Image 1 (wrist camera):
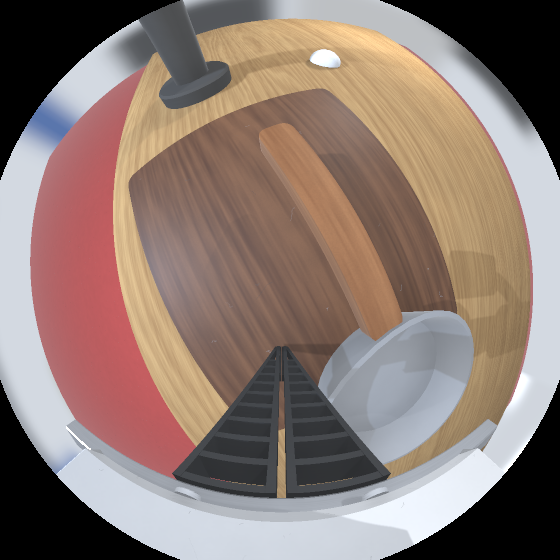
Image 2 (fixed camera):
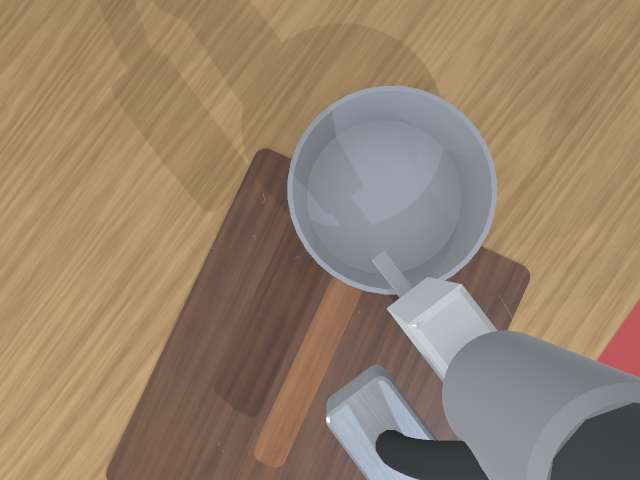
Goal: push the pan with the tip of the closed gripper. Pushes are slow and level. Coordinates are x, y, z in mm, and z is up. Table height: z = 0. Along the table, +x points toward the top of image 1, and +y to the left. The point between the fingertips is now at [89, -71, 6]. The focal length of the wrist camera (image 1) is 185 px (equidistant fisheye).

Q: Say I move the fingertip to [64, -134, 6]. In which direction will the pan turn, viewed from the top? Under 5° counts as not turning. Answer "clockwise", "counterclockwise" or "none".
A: none

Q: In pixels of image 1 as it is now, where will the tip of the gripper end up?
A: [363, 372]

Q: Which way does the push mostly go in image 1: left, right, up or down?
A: right

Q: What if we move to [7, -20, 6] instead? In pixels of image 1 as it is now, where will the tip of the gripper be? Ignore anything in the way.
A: [222, 426]
